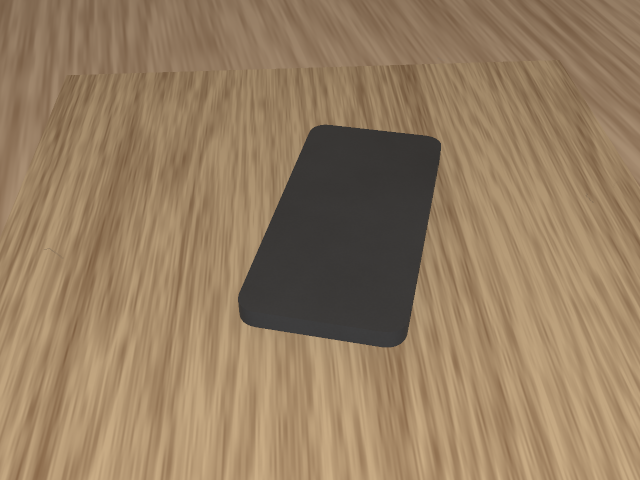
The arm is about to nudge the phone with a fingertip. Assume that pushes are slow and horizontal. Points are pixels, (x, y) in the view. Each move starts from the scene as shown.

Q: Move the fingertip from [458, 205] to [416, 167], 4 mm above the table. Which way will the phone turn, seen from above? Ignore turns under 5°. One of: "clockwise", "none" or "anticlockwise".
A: anticlockwise

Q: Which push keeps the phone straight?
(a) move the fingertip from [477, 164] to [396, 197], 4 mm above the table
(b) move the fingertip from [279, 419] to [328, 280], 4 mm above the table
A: (b)

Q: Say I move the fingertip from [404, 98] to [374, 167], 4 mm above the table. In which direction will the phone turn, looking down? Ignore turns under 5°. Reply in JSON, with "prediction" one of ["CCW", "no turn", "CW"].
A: {"prediction": "no turn"}

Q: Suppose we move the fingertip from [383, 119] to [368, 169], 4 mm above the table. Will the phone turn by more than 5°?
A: No.

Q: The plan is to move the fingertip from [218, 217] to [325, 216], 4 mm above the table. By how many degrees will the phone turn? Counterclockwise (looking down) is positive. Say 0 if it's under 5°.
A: 0

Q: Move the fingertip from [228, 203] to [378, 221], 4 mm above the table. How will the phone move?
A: It slides along with almost no turn.

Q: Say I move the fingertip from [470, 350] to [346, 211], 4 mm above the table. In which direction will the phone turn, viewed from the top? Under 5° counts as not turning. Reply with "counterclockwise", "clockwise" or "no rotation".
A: clockwise

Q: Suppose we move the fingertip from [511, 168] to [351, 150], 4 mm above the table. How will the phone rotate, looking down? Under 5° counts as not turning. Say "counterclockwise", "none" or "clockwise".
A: counterclockwise

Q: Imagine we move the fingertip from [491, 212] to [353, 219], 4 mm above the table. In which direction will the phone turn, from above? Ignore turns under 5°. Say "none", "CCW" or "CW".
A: none

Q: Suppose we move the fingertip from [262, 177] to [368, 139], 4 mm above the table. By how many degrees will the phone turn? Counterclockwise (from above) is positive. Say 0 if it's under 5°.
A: -20
